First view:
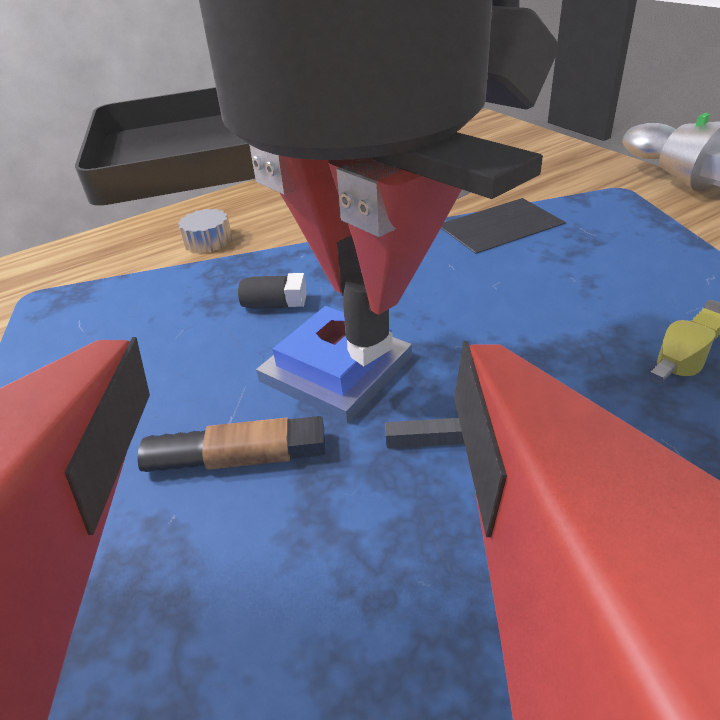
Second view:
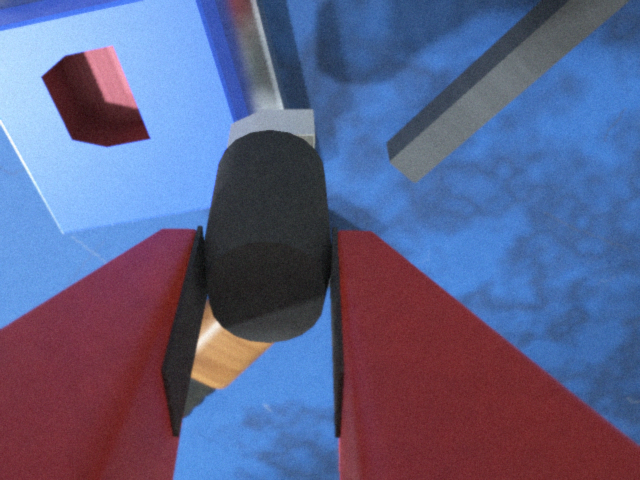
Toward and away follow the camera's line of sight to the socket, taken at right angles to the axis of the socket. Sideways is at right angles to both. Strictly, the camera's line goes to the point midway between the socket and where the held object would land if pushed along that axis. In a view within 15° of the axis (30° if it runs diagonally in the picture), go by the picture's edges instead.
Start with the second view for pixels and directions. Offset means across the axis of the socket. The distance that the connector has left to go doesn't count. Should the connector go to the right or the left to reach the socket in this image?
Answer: The left

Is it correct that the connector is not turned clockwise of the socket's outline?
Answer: No

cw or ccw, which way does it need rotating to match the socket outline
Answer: ccw

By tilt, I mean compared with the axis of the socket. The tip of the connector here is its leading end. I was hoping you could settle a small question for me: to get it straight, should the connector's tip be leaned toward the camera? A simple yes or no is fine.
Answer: Yes
